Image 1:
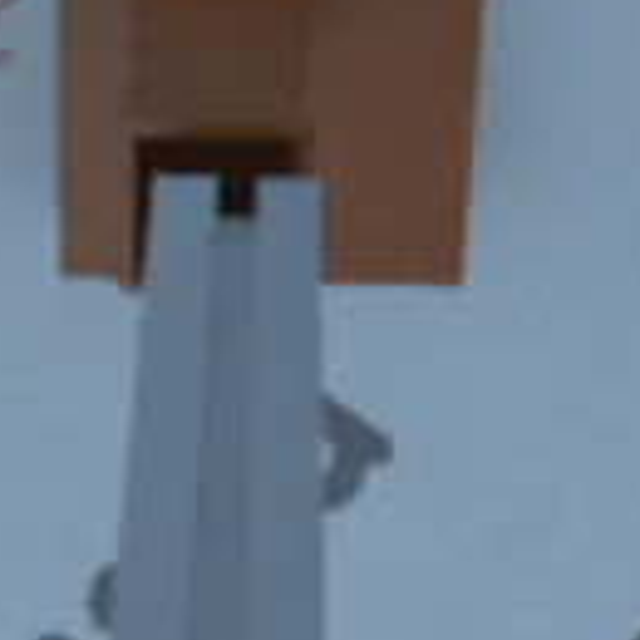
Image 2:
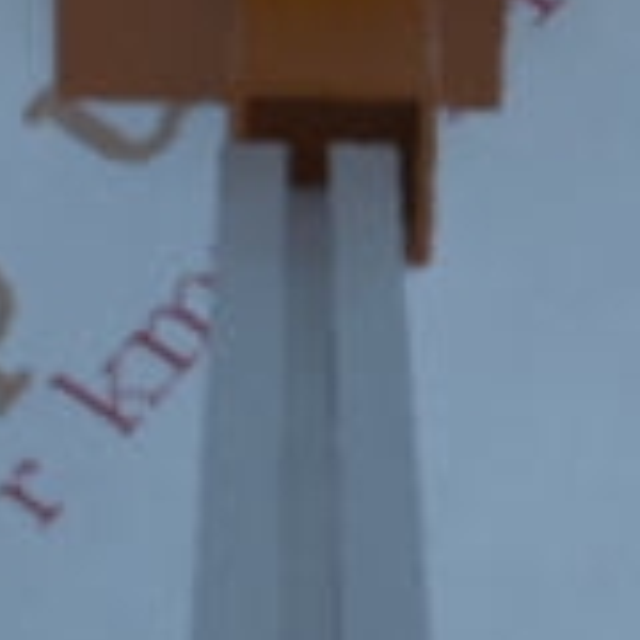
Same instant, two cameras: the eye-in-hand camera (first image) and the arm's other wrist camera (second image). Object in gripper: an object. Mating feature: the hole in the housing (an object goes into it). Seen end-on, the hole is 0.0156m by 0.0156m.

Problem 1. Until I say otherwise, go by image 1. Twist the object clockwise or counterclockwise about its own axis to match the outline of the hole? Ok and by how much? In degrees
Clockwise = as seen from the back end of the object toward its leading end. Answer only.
0°

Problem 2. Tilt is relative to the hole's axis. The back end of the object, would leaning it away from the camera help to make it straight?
No

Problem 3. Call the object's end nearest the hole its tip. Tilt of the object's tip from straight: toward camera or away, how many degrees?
Toward, 2°

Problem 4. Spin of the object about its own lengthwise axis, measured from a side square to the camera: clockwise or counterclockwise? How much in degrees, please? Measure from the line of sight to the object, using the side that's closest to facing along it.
Counterclockwise, 1°

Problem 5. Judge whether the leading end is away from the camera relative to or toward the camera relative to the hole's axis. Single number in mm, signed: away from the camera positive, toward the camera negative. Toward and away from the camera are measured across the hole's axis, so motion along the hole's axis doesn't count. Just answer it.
0

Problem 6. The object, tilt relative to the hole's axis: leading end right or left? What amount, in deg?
Right, 1°

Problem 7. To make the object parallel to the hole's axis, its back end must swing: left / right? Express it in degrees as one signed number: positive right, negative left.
1

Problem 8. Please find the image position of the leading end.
(235, 249)

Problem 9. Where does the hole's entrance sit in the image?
(213, 210)

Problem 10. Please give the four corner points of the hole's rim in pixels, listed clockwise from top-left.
(132, 135), (298, 138), (292, 283), (131, 280)

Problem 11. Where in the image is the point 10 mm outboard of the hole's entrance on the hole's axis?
(213, 260)

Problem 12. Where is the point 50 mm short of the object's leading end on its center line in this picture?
(221, 579)

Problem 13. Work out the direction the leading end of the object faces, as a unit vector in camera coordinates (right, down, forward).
[0.03, -0.50, 0.87]

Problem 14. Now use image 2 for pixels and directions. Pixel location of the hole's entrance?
(331, 176)

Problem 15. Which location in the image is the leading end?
(306, 223)

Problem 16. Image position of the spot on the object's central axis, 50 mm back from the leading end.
(307, 538)

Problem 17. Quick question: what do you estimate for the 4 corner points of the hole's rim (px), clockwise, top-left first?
(244, 95), (421, 99), (416, 255), (243, 251)

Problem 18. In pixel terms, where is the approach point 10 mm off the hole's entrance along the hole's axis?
(330, 229)

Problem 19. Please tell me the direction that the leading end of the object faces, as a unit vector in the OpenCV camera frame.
[-0.01, -0.42, 0.91]

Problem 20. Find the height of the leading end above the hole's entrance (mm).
8 mm

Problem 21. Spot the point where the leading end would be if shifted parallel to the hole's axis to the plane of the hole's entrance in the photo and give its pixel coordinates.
(308, 179)

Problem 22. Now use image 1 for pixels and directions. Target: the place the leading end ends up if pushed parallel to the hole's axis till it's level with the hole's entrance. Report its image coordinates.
(235, 207)

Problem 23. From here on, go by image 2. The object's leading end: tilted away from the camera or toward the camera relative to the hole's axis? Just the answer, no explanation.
Away
